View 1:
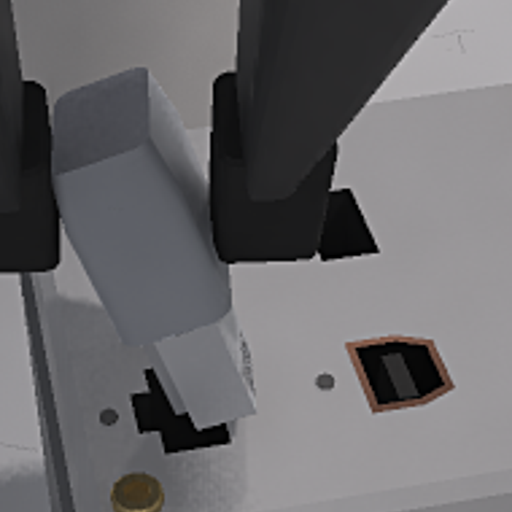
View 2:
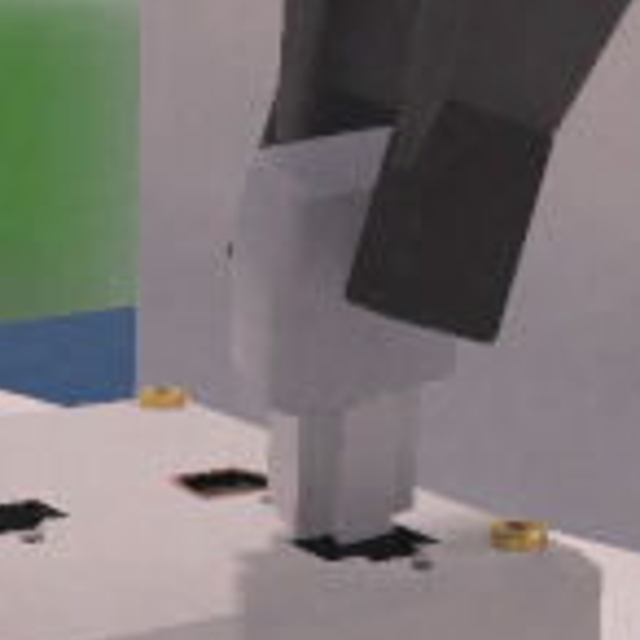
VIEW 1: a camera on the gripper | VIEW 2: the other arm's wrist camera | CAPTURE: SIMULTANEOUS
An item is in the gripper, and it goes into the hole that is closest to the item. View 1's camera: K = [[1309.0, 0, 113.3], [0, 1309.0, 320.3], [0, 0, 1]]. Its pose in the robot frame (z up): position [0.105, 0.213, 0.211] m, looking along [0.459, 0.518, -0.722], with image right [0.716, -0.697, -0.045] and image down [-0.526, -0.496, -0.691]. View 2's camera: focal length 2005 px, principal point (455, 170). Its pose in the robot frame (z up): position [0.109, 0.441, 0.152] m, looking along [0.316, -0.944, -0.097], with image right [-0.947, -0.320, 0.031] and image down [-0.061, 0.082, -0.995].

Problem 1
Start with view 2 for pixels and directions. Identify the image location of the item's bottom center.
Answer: (340, 506)

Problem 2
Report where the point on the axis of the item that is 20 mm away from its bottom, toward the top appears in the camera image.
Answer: (347, 318)

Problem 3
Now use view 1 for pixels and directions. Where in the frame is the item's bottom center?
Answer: (224, 387)

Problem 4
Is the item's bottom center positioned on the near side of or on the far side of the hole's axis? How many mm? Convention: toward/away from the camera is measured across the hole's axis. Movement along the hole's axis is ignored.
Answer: 1 mm to the far side

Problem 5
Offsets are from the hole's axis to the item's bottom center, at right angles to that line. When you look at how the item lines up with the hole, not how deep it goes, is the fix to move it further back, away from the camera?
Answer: No

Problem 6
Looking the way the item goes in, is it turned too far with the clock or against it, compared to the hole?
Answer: With it

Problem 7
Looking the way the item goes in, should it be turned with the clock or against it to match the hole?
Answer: Against it

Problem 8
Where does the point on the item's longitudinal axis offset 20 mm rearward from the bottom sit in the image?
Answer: (158, 245)

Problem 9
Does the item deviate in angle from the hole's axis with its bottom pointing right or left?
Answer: right

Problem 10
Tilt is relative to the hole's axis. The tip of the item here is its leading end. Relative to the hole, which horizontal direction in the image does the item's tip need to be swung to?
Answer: Left

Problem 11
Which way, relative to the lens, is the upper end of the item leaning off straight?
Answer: Away from the lens

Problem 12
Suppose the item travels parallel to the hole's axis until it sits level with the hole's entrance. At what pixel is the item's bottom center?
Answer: (224, 400)

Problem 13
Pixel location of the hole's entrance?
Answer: (186, 405)

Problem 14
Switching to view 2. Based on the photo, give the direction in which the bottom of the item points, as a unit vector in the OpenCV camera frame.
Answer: [-0.06, 0.89, 0.45]

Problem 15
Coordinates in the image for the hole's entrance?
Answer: (364, 541)

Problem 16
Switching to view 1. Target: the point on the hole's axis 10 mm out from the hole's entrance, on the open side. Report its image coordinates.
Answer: (186, 343)

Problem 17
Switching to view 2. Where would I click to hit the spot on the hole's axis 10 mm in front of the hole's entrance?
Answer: (367, 432)

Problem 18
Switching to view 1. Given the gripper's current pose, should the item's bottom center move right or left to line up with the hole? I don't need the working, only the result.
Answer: left

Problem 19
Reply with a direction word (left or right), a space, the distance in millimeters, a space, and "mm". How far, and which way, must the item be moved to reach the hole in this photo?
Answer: left 4 mm

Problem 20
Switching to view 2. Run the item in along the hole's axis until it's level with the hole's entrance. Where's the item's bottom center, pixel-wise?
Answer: (339, 530)

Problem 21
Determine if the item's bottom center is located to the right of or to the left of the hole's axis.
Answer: left

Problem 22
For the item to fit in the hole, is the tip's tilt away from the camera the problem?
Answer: Yes

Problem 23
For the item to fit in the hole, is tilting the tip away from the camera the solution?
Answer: No
